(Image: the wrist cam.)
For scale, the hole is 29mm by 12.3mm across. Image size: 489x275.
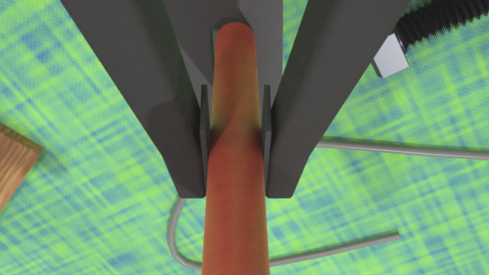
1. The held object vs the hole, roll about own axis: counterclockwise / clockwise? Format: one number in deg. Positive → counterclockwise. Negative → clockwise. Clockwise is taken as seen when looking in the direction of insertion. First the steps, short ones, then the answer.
Across its tip, its midline runs from [220, 65] to [250, 65]
Matched to the hole, that would run from [220, 65] to [250, 64]
So it's rolled about 2° clockwise
So: -2
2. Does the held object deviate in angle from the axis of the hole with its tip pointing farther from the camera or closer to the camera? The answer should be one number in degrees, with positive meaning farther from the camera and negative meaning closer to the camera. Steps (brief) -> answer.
If it were straight, the held object would be seen about 27° from end-on
It's seen about 26° from end-on
Its rear end leans 27 - 26 = 1° closer to the camera, so its tip points farther from the camera
So: 1
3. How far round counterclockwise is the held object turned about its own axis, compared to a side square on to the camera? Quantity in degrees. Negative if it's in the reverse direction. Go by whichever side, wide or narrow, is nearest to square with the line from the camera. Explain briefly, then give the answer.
Across its tip, its midline runs from [220, 65] to [250, 65]
Square to the camera, that would run from [220, 65] to [250, 65]
So it's rolled about 0°
So: 0
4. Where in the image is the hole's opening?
[232, 63]
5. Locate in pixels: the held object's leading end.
[235, 65]
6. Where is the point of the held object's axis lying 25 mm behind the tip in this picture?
[235, 107]
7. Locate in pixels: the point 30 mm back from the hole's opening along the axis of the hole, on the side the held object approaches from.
[224, 115]
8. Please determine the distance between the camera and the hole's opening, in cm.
17.8 cm
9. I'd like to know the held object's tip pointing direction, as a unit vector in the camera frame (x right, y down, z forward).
[0.00, -0.61, 0.79]
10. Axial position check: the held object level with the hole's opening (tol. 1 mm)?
yes
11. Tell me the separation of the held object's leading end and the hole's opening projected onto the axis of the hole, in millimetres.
0.4
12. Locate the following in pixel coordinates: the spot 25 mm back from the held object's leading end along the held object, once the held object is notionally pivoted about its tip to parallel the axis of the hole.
[230, 107]
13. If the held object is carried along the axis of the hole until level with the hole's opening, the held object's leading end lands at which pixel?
[235, 64]
